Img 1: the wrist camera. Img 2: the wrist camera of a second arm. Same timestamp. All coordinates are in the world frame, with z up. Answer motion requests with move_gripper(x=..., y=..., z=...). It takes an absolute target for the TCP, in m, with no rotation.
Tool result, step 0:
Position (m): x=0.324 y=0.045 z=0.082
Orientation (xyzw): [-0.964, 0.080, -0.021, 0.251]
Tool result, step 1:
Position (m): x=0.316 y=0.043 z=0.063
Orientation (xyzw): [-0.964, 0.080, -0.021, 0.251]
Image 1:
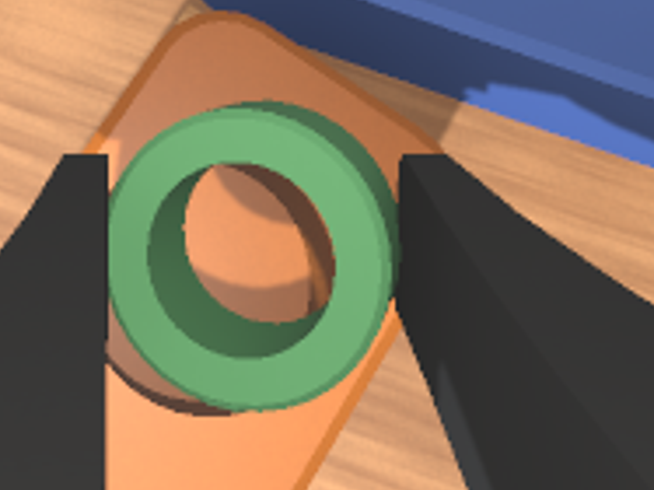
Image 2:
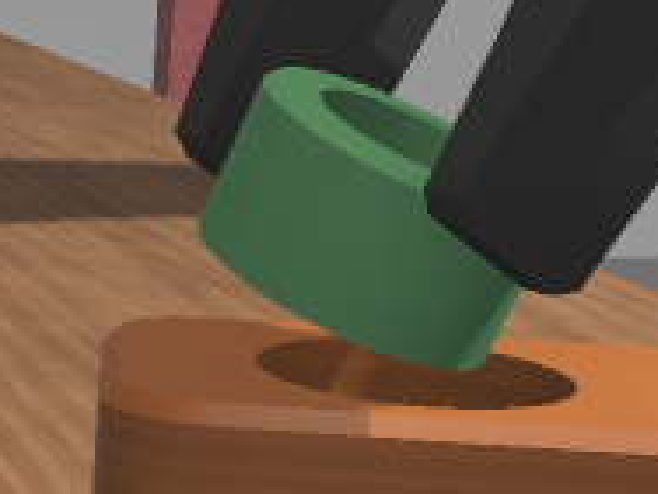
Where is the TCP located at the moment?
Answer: x=0.316 y=0.043 z=0.063
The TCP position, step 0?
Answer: x=0.324 y=0.045 z=0.082
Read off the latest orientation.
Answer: [-0.964, 0.080, -0.021, 0.251]
